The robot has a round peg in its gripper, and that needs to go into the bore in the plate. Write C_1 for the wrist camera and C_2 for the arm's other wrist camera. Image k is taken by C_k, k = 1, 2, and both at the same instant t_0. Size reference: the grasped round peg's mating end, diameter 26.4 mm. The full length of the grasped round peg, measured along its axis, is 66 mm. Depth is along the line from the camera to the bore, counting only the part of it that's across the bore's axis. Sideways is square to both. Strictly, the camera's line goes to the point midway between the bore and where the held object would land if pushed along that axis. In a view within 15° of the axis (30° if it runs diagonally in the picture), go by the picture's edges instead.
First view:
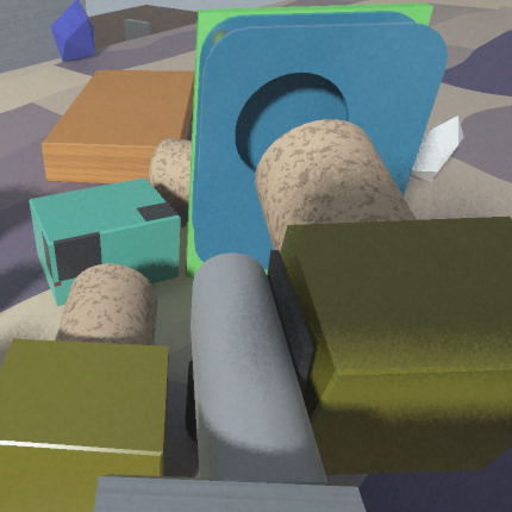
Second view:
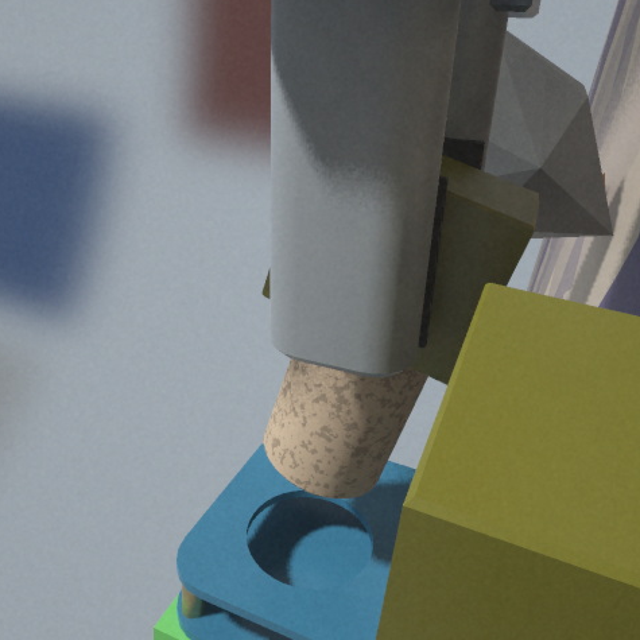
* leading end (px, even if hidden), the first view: (310, 165)
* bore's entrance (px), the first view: (290, 130)
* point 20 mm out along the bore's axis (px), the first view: (308, 161)
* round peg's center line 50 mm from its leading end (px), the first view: (384, 342)
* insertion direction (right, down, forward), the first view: [0.05, -0.61, 0.79]
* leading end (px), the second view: (319, 458)
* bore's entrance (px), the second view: (310, 534)
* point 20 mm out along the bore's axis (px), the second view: (318, 467)
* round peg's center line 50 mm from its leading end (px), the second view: (405, 252)
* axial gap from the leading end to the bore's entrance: 22 mm
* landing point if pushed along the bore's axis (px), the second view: (310, 534)
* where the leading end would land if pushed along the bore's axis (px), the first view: (290, 130)
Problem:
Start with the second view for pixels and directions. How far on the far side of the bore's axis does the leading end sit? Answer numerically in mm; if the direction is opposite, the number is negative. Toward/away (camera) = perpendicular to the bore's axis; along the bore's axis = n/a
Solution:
0
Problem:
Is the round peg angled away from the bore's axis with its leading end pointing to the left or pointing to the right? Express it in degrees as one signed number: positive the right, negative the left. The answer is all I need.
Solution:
-12.3
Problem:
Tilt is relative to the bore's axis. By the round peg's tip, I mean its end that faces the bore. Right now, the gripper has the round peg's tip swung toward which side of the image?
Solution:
Left
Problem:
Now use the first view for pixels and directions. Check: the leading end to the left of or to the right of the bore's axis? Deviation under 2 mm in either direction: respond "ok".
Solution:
ok
